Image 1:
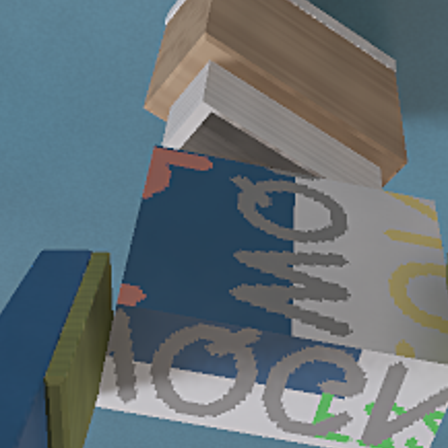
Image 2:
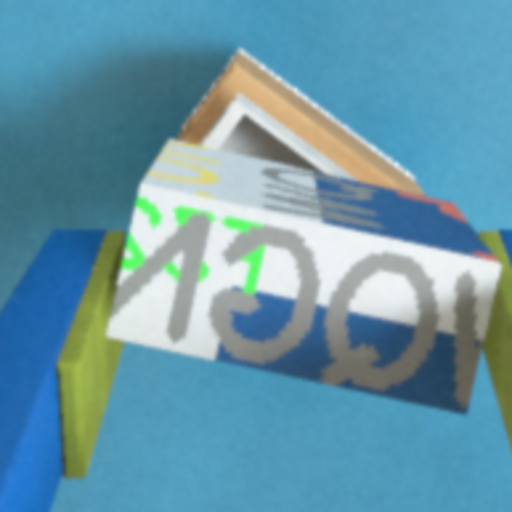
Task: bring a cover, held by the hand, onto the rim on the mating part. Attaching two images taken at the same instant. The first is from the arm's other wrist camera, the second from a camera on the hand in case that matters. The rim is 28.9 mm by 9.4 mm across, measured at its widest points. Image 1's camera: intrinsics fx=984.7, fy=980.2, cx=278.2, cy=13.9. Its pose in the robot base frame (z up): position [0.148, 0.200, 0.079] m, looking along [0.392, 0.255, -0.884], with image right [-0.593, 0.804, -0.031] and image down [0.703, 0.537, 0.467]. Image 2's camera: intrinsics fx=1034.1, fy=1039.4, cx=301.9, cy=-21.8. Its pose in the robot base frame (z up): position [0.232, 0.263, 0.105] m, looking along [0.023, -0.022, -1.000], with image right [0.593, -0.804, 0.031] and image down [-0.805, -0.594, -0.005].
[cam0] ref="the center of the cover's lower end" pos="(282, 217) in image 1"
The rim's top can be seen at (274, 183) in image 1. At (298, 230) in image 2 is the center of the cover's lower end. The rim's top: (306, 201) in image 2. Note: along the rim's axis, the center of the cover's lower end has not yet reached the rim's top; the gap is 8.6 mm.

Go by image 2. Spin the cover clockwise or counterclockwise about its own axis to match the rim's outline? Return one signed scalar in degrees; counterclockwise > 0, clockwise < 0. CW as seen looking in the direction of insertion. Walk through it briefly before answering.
Across its leading end, its midline runs from (156, 198) to (439, 261)
Matched to the rim, that would run from (181, 144) to (414, 315)
So it's rolled about 24° counterclockwise
=> -24
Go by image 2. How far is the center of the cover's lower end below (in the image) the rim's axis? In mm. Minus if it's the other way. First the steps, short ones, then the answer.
Leading end at (298, 230), rim at (306, 201)
Gap along the axis ≈ 8.6 mm
Pushed straight on, it lands at (296, 213)
Its miss has a component of 12.3 px down in the image
Scale that way ≈ 8.14 px/mm
Offset = 12.3 / 8.14 = 1.5 mm
=> 1.5
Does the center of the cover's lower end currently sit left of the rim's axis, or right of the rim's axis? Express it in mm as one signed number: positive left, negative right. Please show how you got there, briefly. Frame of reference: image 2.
Leading end at (298, 230), rim at (306, 201)
Gap along the axis ≈ 8.6 mm
Pushed straight on, it lands at (296, 213)
Its miss has a component of 10.5 px left
Scale that way ≈ 8.08 px/mm
Offset = 10.5 / 8.08 = 1.3 mm
=> 1.3
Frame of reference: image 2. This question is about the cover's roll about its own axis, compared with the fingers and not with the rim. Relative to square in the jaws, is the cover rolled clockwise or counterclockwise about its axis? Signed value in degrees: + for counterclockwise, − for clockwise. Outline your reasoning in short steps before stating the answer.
Across its leading end, its midline runs from (156, 198) to (439, 261)
Square in the fingers, that would run from (152, 231) to (442, 229)
So it's rolled about 13° clockwise
=> -13
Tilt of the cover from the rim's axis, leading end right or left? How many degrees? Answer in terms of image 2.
0°
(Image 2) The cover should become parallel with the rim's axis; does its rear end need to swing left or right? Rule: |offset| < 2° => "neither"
neither
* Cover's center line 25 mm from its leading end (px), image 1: (276, 381)
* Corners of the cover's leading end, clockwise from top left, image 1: (154, 143), (433, 199), (400, 286), (135, 235)
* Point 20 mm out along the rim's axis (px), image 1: (267, 294)
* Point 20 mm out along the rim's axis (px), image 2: (313, 241)
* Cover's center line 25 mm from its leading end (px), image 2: (304, 297)
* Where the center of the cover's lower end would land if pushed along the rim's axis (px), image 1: (284, 173)
